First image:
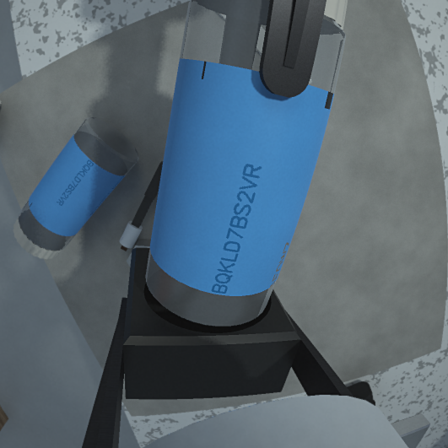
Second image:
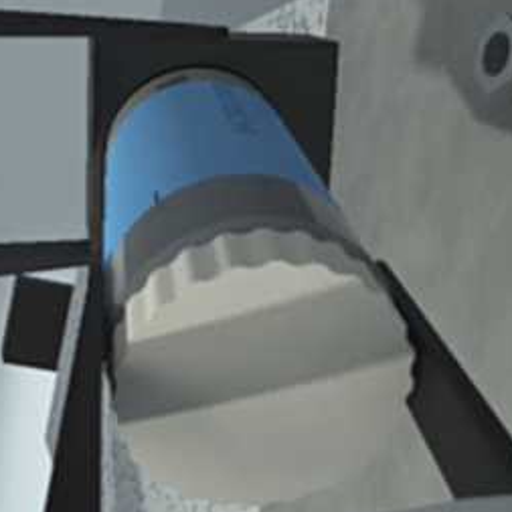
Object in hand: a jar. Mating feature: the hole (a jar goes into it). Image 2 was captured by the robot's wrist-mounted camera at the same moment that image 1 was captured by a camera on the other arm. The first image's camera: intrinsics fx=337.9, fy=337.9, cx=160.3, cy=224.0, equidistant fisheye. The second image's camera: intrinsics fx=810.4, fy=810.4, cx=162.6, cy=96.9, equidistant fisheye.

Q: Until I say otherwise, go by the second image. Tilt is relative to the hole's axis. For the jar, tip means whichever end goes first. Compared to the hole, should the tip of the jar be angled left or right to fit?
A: Left.
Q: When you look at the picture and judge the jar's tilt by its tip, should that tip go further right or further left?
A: The tip should go further left.
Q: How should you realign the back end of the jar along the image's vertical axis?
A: Tilt it up
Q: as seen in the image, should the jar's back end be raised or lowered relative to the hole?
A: it should be raised.
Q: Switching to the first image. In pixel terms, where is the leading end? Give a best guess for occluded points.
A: (206, 286)
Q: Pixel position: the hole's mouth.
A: (208, 291)
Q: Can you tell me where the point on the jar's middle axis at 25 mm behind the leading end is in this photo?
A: (220, 236)
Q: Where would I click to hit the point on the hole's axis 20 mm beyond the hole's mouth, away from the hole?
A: (213, 251)
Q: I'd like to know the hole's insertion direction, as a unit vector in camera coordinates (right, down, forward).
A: [-0.04, 0.92, 0.38]
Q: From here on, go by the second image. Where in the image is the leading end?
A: (195, 153)
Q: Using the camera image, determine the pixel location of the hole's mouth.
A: (196, 154)
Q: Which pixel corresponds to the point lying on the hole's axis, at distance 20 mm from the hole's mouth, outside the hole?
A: (209, 171)
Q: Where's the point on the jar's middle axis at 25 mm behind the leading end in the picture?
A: (204, 184)
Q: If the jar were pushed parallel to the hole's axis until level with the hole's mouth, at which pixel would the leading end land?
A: (193, 151)
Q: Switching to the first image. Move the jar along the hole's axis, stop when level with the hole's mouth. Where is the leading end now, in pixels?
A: (206, 292)
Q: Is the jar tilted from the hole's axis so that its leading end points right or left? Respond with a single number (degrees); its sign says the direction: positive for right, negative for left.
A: -7
